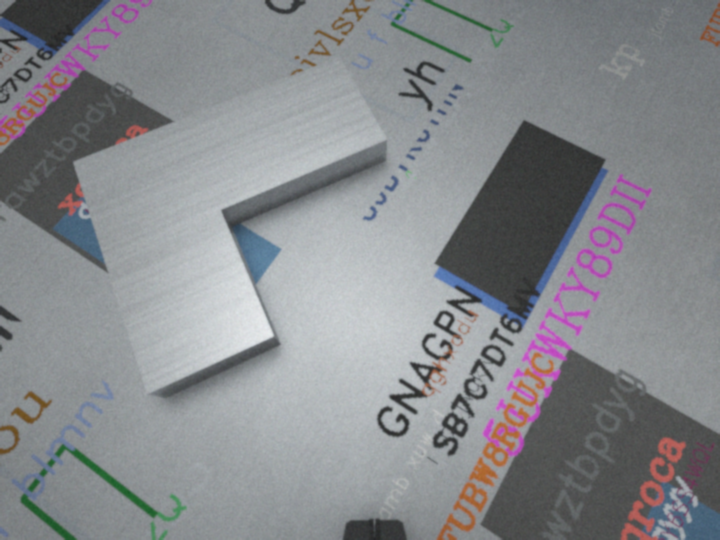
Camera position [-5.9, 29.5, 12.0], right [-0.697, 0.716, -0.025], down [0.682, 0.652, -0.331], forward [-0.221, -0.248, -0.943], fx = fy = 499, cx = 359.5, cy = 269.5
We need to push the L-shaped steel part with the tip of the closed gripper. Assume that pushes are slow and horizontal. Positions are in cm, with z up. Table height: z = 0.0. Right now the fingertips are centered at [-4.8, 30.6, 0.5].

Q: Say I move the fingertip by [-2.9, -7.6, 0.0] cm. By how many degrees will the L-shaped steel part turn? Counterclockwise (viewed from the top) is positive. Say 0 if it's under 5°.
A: 0

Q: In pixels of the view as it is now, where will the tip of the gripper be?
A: [239, 206]

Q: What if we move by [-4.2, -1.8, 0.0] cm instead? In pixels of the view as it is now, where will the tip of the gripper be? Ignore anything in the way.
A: [444, 325]
